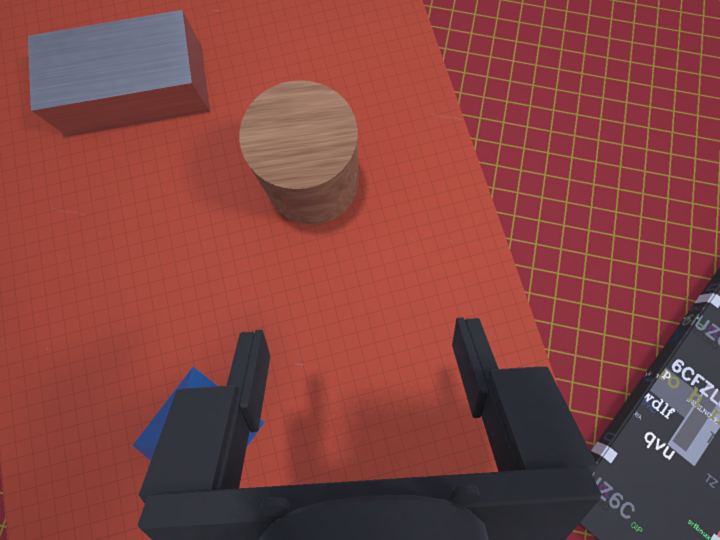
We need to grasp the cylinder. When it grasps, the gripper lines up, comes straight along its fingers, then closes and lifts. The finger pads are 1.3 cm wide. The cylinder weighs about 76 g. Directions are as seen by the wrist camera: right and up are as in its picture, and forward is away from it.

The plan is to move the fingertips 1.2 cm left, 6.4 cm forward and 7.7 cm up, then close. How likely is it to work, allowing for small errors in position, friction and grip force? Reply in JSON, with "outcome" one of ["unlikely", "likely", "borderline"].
{"outcome": "unlikely"}

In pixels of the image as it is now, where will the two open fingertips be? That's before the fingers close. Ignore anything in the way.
(273, 153) and (395, 146)

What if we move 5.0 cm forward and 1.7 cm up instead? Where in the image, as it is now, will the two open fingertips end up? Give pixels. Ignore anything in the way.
(294, 281) and (426, 273)

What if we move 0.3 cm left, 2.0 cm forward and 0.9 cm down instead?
(272, 356) and (431, 347)

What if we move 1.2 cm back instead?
(257, 350) and (463, 337)

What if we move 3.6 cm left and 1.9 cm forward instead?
(178, 333) and (339, 323)

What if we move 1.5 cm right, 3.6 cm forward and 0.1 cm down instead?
(326, 327) and (470, 318)

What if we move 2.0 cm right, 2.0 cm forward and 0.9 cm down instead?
(335, 358) and (495, 348)

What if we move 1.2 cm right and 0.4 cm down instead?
(305, 354) and (492, 343)

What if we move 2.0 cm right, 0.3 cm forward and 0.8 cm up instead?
(333, 315) and (516, 304)
